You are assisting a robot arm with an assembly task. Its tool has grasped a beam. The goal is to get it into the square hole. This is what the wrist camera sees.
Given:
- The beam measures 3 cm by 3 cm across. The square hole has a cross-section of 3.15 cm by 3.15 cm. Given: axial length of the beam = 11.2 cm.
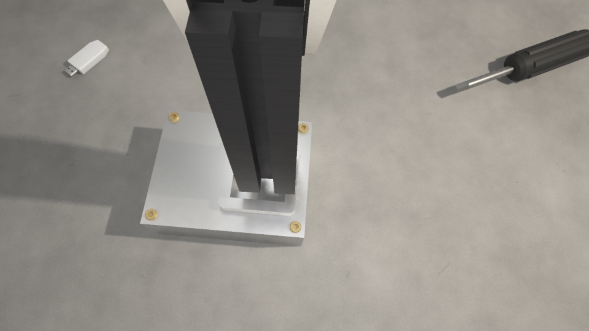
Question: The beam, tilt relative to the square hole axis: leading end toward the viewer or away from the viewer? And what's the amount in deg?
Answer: toward, 4 degrees
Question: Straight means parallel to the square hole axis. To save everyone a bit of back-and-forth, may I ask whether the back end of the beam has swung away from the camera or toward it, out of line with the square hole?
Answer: Away
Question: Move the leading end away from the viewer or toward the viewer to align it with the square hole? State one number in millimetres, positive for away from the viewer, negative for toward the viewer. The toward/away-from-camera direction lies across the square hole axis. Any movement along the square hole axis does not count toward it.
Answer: 1
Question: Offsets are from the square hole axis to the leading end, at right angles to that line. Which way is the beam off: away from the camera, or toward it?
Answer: toward
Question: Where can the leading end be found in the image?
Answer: (269, 168)
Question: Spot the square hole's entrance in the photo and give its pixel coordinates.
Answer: (260, 174)
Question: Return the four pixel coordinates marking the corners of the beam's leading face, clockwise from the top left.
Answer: (245, 143), (297, 145), (294, 194), (239, 191)
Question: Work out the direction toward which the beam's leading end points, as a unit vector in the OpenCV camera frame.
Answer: [-0.02, 0.43, 0.90]
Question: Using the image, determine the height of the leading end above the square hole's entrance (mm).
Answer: 11 mm
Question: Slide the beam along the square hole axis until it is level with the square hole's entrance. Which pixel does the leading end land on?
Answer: (269, 174)
